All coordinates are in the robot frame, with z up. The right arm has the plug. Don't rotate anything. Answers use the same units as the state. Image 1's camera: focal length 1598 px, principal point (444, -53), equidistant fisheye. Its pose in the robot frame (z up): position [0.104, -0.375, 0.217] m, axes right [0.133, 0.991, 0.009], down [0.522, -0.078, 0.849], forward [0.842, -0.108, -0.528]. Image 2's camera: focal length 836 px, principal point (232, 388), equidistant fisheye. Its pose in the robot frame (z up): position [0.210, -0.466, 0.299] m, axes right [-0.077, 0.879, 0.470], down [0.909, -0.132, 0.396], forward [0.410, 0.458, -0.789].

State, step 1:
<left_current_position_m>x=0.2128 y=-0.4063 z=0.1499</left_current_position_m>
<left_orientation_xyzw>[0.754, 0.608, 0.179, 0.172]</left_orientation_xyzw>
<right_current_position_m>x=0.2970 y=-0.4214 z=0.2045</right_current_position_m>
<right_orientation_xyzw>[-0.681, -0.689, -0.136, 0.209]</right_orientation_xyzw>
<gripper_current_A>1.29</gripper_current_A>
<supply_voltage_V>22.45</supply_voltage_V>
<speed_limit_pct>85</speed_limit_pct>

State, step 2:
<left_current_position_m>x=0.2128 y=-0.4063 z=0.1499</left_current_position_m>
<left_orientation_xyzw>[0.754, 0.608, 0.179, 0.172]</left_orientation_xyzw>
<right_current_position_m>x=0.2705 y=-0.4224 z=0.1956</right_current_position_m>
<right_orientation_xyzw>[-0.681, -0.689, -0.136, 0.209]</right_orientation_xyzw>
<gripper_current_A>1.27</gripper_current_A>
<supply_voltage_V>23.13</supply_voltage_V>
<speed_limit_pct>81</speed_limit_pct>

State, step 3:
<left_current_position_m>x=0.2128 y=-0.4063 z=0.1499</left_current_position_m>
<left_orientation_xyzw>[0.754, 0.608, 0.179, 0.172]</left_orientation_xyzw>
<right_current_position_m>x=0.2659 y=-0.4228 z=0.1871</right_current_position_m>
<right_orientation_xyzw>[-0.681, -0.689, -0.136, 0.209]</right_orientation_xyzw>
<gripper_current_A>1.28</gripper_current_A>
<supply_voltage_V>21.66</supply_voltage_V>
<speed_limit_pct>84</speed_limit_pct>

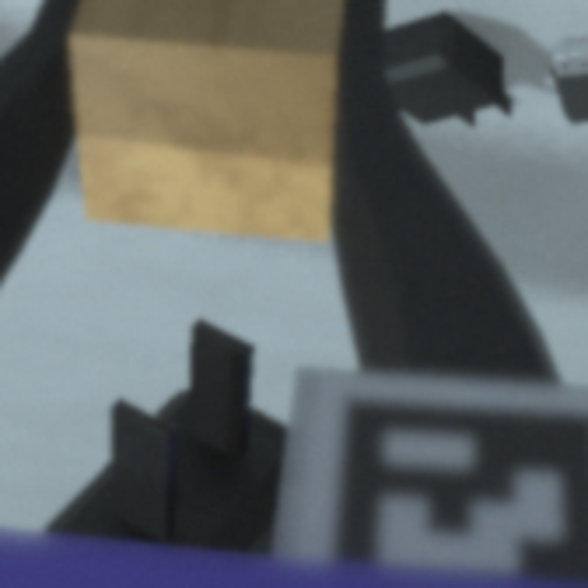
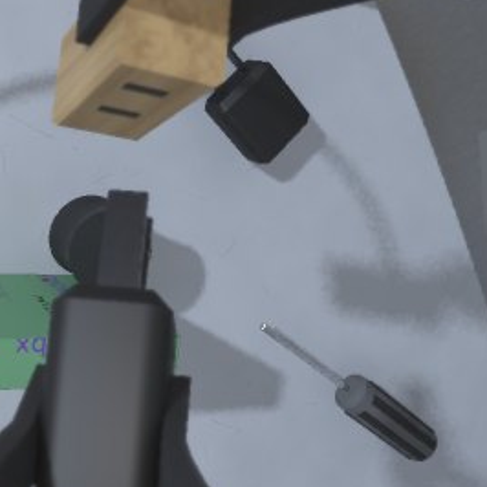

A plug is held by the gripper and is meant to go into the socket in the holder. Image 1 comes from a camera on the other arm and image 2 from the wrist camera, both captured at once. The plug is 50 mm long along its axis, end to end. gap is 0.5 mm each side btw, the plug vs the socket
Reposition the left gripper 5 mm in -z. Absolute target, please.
x=0.2128 y=-0.4063 z=0.1449
